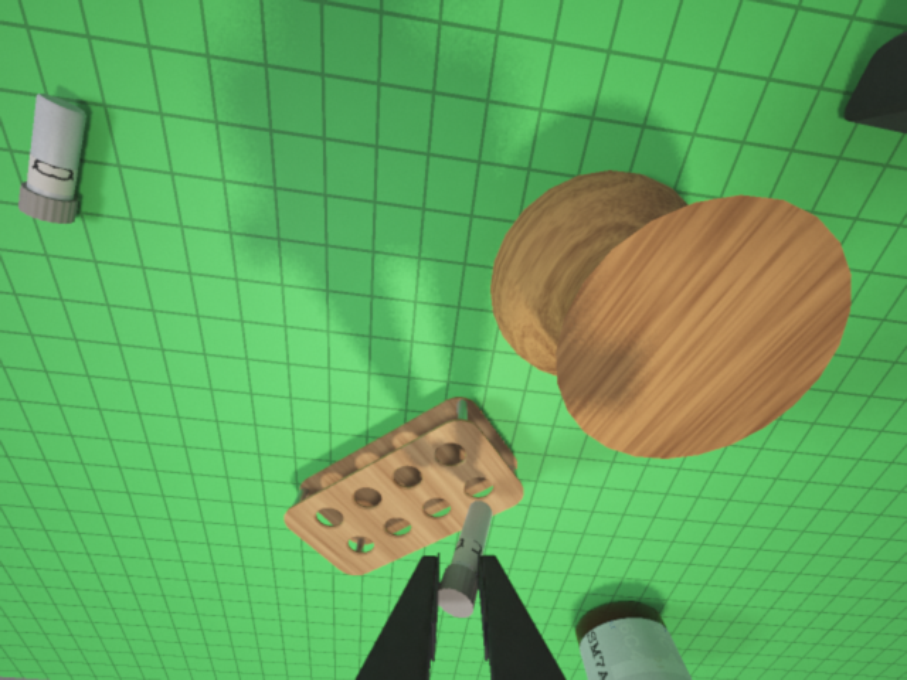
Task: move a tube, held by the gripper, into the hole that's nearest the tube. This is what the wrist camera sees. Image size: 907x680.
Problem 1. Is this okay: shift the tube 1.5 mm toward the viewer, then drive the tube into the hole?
Not yet. That move goes the wrong way. Swing the tube's tail end 17° to the right and 5° away from the viewer, pivoting on its leading end. Shift the tube 1.5 mm away from the viewer. Then guide it straight in.
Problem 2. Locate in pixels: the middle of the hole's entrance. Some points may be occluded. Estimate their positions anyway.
[479, 489]
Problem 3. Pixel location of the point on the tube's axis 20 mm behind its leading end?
[470, 546]
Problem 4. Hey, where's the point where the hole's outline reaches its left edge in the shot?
[464, 490]
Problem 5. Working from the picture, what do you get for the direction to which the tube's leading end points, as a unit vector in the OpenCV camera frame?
[0.29, -0.31, 0.91]
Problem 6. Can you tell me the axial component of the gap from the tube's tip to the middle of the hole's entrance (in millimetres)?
13.1
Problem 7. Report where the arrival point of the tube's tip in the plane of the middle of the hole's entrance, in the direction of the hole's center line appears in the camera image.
[479, 486]
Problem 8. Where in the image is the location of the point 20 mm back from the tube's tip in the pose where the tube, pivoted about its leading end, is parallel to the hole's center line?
[484, 550]
